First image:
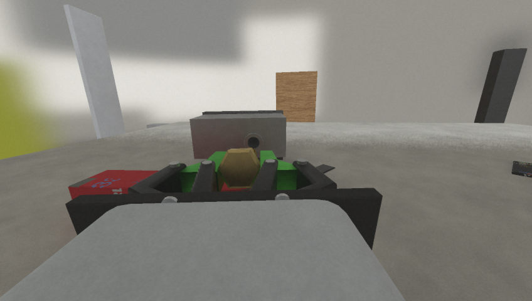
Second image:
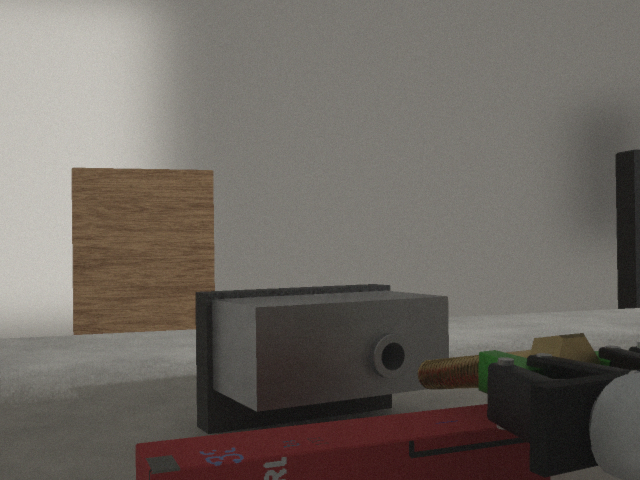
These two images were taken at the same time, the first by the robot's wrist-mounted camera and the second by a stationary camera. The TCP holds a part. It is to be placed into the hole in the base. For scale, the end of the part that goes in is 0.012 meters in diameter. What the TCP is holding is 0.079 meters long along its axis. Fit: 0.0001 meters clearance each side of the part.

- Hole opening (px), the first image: x=253, y=142
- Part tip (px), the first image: x=250, y=154
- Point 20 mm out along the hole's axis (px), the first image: x=252, y=147
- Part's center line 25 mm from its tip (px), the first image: x=248, y=157
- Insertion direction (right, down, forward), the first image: [-0.02, -0.27, 0.96]
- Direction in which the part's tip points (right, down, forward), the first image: [-0.01, -0.08, 1.00]
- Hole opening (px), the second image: x=393, y=356
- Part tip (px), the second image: x=429, y=374
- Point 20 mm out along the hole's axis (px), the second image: x=420, y=362
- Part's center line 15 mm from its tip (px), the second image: x=451, y=373
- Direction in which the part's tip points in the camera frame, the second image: [-0.45, 0.21, 0.87]
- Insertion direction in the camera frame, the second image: [-0.47, 0.01, 0.88]
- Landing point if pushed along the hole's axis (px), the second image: x=389, y=364
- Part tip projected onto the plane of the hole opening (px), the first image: x=251, y=146
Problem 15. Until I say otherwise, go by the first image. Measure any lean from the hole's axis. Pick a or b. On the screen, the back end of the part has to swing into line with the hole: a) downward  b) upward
a
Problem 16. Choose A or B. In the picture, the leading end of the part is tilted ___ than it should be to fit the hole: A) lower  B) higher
A
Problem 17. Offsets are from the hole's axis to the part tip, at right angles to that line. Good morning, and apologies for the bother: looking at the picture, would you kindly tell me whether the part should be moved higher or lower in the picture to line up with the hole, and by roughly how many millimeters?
Higher, by 3.5 mm
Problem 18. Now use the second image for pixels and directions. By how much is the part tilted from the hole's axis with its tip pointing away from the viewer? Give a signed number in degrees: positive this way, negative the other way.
3
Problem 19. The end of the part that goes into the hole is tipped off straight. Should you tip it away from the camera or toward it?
toward
